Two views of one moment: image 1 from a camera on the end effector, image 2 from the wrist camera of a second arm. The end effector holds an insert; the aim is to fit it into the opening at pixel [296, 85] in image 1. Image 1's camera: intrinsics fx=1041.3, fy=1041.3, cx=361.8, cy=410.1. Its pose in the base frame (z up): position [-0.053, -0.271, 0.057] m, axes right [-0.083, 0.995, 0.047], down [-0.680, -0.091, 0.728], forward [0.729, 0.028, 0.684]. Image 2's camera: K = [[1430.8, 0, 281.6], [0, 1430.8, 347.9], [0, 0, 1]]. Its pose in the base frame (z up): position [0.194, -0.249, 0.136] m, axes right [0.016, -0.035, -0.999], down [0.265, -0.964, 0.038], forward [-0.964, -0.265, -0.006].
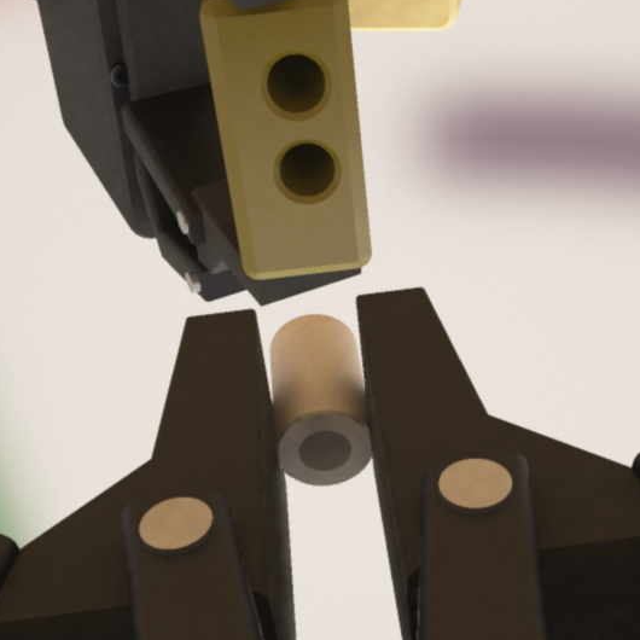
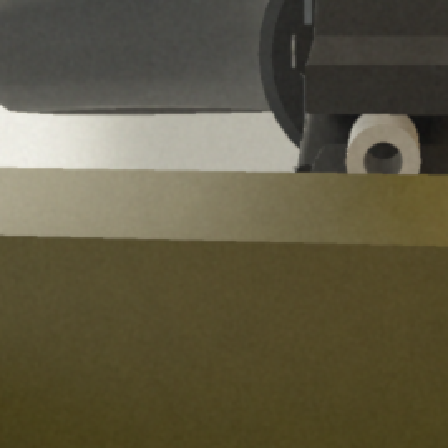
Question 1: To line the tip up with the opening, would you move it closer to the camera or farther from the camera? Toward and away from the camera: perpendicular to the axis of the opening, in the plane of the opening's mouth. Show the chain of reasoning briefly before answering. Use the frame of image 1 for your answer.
Image 1: tip at [313, 351], opening at [296, 85]
Image 2: tip at [383, 161], opening at [383, 298]
Let g be the gap along the axis, d the offset away from image 1's camera, and s the offset to the right in image 1
s ≈ -0.2 mm
In image 1 it looks 25.1 mm out along the axis: 0.29 g + 0.96 d = 25.1
In image 2 it looks 15.3 mm out along the axis: 0.24 g - 0.32 d + 0.92 s = 15.3
Solving: g = 70.8 mm, d = 4.7 mm
Answer: closer

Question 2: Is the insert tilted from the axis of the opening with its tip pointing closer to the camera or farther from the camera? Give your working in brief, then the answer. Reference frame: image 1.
If it were straight, the insert would be seen about 31° from end-on
It's seen about 35° from end-on
Its rear end leans 35 - 31 = 4° farther from the camera, so its tip points closer to the camera
Answer: closer
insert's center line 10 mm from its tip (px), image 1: [320, 412]
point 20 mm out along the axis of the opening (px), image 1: [299, 130]
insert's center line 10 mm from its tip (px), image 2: [383, 148]
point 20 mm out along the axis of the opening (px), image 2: [400, 242]
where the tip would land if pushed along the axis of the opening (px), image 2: [310, 303]
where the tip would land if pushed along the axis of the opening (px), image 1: [297, 119]

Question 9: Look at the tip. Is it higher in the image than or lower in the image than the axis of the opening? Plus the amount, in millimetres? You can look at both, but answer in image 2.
0.5 mm lower
